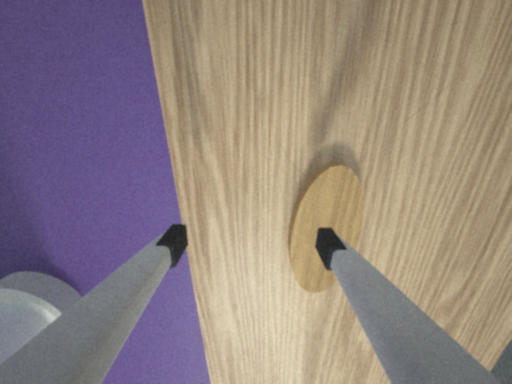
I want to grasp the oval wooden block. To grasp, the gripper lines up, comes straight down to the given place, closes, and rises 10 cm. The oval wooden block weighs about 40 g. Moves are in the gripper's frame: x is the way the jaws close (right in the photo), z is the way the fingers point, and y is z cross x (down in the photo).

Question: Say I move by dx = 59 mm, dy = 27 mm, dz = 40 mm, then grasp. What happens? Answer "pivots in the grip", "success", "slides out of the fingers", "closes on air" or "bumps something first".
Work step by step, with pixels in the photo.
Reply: Open fingertips: (276, 237) and (365, 239)
Their height above the table: 7 mm
Way in: clear.
The fingers overlap it by 6 mm from their tips.
Width at the pads: 54 mm
Once gripped, the pads press on it head-on.
Weight: about 40 g
Center of mass: (322, 233), 5 mm horizontally from the middle of where it's gripped
The pads can hold that.
Answer: success

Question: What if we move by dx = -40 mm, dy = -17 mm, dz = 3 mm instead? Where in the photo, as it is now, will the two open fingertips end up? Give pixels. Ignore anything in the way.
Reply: (115, 204) and (249, 207)

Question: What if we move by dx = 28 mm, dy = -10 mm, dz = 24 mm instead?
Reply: (238, 204) and (346, 207)
